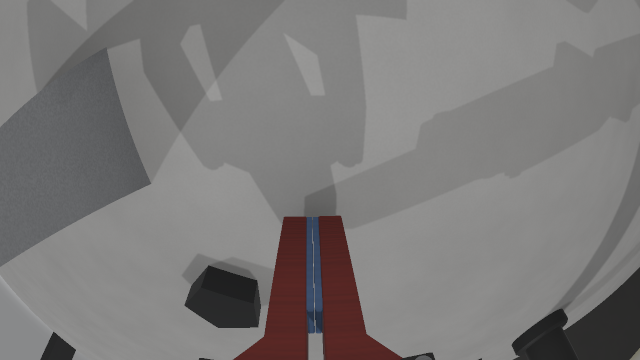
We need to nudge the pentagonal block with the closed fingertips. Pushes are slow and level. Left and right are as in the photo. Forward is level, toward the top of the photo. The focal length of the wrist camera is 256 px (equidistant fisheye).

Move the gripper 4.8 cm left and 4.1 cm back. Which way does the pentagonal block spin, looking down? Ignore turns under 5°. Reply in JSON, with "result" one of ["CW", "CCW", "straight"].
{"result": "CCW"}
